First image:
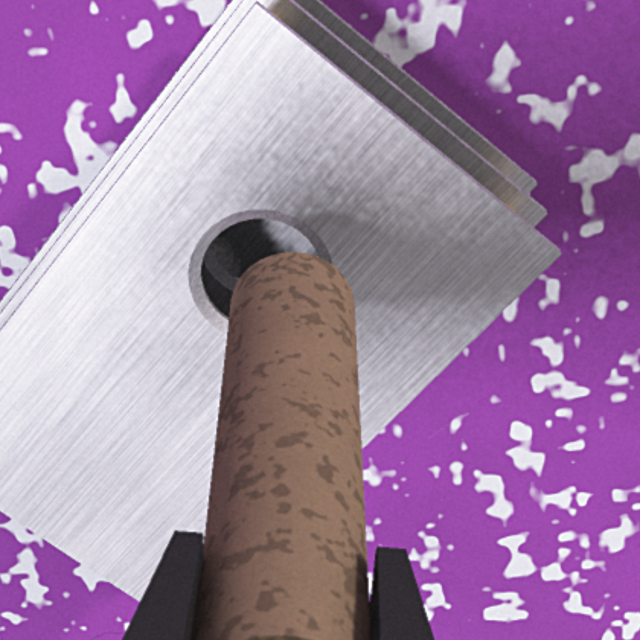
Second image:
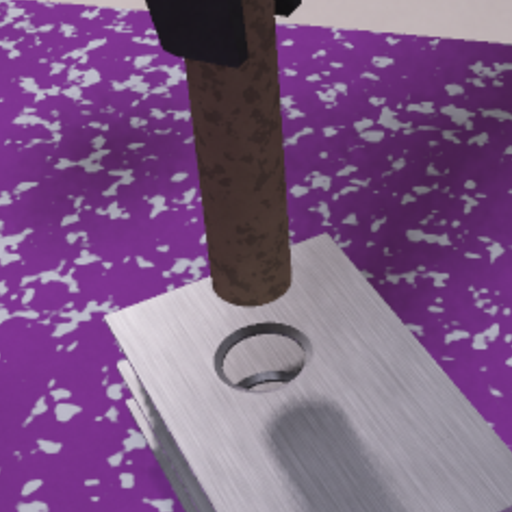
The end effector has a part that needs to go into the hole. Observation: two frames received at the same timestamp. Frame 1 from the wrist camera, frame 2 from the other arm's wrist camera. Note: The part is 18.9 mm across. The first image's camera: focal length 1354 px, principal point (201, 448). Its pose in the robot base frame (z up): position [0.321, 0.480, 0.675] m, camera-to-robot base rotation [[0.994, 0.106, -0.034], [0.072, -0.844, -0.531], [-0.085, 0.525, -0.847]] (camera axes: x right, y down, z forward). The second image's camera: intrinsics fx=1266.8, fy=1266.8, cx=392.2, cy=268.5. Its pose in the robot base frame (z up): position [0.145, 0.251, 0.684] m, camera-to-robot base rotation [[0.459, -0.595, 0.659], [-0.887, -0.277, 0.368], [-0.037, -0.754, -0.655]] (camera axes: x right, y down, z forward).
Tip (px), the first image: (292, 308)
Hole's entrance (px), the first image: (260, 278)
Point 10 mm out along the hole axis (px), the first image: (257, 304)
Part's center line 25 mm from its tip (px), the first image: (289, 394)
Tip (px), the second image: (251, 279)
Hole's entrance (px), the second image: (263, 356)
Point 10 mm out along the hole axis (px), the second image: (259, 326)
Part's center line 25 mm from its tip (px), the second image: (244, 195)
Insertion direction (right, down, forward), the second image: [0.04, 0.75, 0.66]
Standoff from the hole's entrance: 1.90 cm
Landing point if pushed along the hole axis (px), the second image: (260, 337)
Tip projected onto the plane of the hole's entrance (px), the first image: (295, 257)
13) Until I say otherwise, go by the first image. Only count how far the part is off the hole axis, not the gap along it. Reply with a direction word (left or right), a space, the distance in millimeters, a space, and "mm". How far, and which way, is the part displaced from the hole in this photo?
right 5.5 mm
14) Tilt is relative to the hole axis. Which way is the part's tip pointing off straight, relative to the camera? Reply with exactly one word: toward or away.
toward
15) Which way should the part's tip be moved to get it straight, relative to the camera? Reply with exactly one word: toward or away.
away
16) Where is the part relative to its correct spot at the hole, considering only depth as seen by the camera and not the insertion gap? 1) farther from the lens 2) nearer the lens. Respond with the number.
2
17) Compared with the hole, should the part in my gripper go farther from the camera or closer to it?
It should go farther from the camera.
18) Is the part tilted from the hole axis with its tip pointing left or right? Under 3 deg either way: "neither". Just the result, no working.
neither
